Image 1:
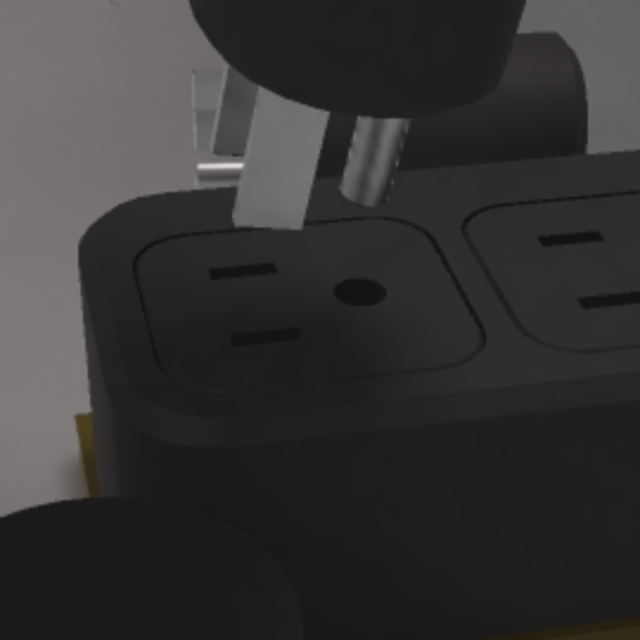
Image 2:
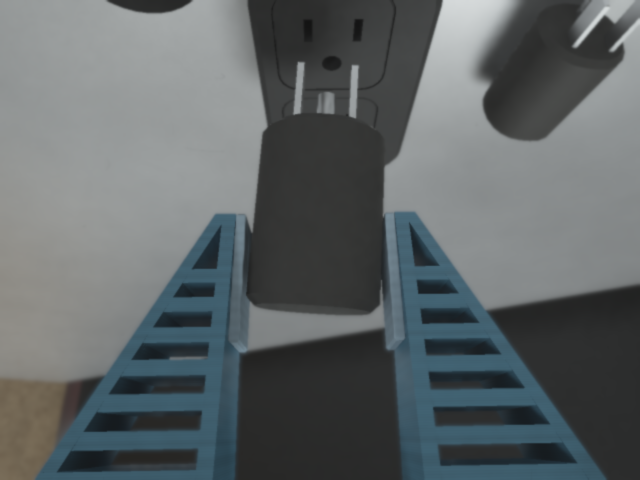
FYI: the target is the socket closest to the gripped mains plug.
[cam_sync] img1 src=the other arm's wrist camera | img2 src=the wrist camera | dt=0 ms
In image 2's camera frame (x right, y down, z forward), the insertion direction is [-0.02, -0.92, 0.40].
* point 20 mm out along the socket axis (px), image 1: (307, 113)
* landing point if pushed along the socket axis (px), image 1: (302, 306)

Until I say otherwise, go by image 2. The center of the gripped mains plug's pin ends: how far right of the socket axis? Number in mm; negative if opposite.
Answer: -1.5

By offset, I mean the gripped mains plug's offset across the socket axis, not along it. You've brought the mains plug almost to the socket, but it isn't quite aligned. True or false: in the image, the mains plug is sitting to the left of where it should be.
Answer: True
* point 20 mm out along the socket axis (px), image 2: (334, 107)
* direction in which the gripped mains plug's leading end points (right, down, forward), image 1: [-0.19, 0.71, 0.68]

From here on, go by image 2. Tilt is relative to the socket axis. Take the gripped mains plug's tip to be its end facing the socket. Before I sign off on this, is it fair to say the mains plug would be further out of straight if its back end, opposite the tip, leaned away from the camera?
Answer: Yes

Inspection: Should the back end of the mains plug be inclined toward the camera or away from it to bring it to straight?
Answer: The back end should be inclined 10° toward the camera.
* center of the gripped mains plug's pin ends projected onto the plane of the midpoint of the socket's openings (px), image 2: (326, 45)
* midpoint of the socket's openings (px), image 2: (332, 46)
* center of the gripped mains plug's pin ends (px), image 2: (327, 82)
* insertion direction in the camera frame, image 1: [0.00, 0.75, 0.66]

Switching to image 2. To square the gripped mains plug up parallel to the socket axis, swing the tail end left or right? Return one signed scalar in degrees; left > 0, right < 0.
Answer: -5

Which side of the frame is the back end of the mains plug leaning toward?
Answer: Left
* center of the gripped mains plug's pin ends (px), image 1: (305, 193)
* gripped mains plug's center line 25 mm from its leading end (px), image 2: (321, 175)
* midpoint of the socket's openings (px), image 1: (303, 297)

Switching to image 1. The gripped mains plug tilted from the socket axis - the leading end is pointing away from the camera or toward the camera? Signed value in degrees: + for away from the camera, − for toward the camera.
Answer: 2

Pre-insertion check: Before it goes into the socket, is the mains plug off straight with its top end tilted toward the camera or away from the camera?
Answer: Its top end is tilted 2° toward the camera.

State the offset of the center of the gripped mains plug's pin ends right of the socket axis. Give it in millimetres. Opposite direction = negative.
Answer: -0.1
